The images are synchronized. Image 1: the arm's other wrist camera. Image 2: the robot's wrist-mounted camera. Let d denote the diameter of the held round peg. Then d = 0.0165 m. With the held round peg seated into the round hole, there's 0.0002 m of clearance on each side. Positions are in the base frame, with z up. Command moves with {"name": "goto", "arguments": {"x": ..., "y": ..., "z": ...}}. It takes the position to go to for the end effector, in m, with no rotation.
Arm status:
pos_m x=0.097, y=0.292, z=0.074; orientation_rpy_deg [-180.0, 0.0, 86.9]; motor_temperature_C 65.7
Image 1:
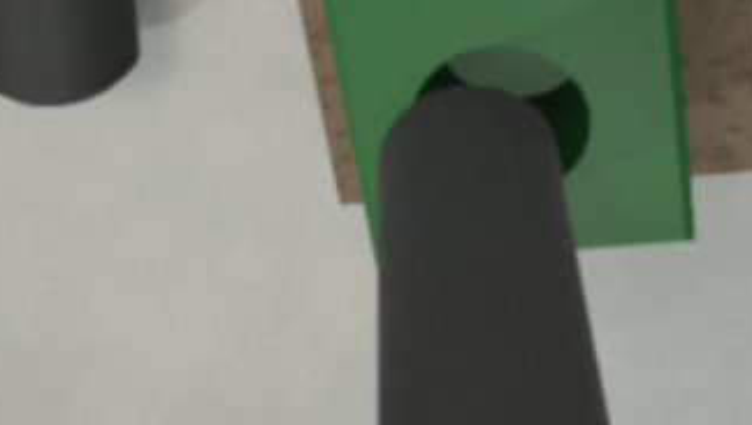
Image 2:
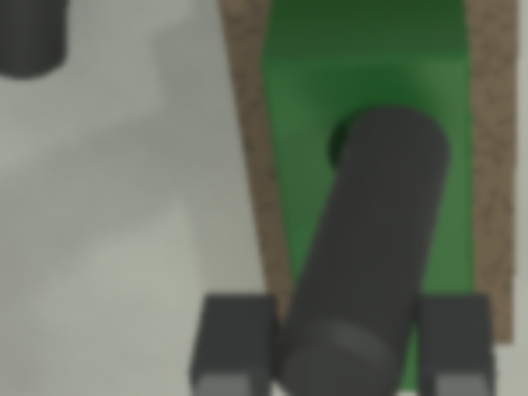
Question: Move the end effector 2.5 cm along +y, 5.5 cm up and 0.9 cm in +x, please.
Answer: {"name": "goto", "arguments": {"x": 0.106, "y": 0.317, "z": 0.129}}
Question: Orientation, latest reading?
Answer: [-180.0, 0.0, 86.9]
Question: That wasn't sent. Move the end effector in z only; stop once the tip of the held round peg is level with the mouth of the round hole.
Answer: {"name": "goto", "arguments": {"x": 0.097, "y": 0.292, "z": 0.073}}
